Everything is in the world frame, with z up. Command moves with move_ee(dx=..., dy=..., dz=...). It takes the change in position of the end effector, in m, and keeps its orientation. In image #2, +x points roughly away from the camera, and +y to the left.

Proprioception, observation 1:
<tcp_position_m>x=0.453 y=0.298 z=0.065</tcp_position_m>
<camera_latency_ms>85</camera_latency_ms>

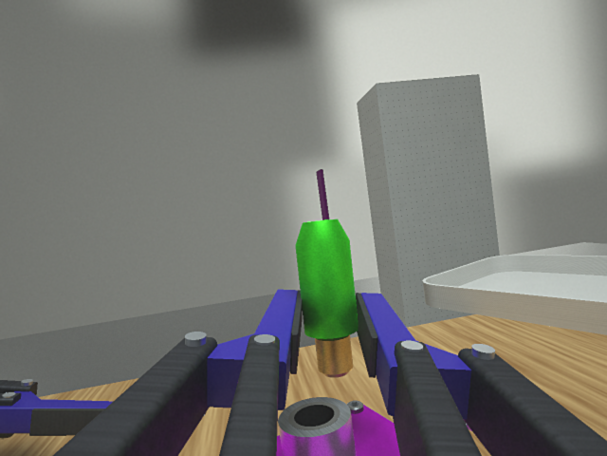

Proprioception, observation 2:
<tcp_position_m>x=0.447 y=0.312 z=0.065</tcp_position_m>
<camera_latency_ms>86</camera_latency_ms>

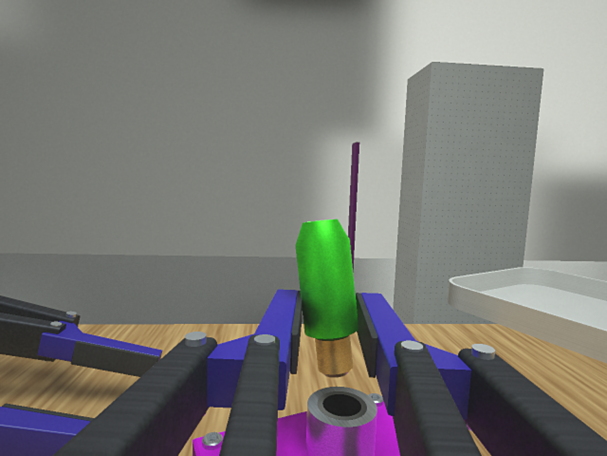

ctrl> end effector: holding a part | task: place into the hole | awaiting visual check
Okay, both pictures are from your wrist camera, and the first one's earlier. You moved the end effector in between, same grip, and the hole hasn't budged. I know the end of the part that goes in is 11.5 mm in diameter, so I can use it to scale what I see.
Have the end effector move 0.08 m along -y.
move_ee(dx=0.000, dy=-0.080, dz=0.000)
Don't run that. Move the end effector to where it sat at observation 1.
move_ee(dx=0.006, dy=-0.014, dz=0.000)
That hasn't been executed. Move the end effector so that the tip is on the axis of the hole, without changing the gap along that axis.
move_ee(dx=-0.004, dy=-0.003, dz=0.000)
